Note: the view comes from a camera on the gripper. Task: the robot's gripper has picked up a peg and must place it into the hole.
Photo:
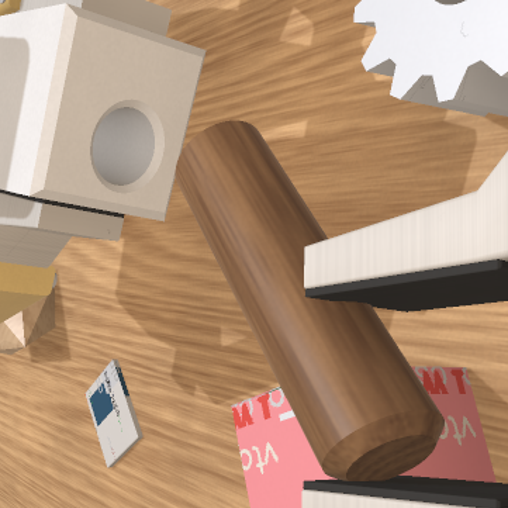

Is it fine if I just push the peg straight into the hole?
Not yet. Tilt the peg's tail end 32° up in the image and 10° away from the camera, pivoting on its tip. Shift the peg 0.5 mm down in the image and 8.2 mm away from the camera. Then slide it straight in.
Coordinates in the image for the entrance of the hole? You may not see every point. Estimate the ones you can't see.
(128, 147)
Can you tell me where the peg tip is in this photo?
(214, 153)
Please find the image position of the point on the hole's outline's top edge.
(133, 107)
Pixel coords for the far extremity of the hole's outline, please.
(158, 150)
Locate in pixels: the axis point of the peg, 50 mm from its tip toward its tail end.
(352, 394)
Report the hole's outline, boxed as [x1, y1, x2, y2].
[96, 107, 158, 186]
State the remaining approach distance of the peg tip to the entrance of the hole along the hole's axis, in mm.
36.3 mm
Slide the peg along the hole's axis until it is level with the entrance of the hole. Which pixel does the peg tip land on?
(95, 141)
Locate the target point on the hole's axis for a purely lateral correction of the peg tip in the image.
(251, 160)
